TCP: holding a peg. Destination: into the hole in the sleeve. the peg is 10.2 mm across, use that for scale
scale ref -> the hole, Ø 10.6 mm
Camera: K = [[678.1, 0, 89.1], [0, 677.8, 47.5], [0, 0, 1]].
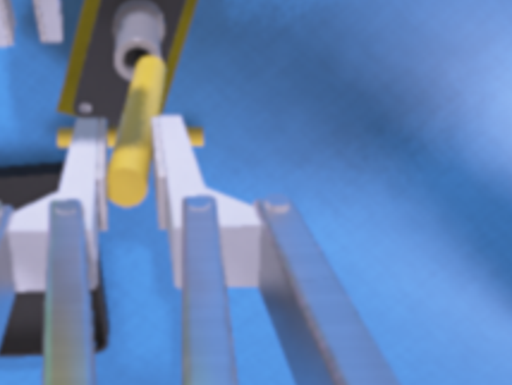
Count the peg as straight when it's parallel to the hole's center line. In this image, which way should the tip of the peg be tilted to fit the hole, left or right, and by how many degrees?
Left, 5 degrees
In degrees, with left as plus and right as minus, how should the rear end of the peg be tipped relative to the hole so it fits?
-5°
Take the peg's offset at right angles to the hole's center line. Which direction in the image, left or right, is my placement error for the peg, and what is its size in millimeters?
Right, 4 mm
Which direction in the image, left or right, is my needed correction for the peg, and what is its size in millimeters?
Left, 4 mm
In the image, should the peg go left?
Yes
